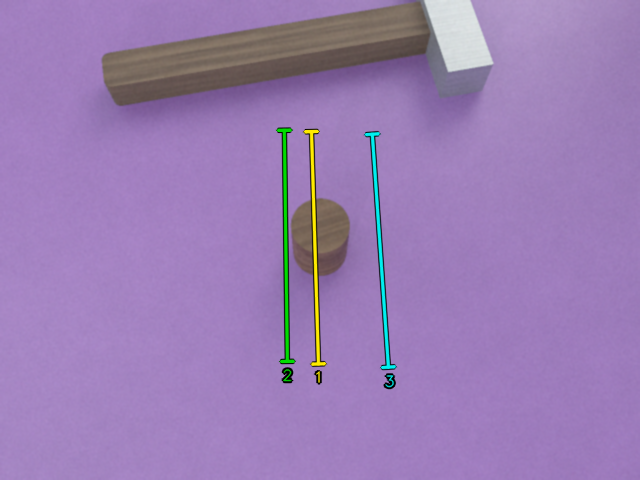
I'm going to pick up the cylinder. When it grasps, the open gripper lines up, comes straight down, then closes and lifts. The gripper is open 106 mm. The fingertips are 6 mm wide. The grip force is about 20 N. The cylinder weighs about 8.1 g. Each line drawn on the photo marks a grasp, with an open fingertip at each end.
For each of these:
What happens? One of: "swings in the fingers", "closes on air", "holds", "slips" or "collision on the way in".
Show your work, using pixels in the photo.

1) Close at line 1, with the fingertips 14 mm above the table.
Open fingertips: [311, 131] and [318, 363]
Way in: clear.
The fingers overlap it by 15 mm from their tips.
Width at the pads: 23 mm
Once gripped, the pads press on it head-on.
Weight: about 8.1 g
Center of mass: [320, 238], 2 mm horizontally from the middle of where it's gripped
The pads can hold that.
Answer: holds
